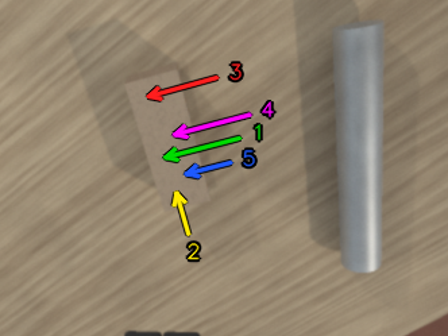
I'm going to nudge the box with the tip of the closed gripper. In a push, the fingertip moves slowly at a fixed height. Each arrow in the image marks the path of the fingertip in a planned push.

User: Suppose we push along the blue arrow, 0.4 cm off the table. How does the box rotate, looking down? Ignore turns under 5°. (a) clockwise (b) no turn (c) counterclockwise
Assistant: a
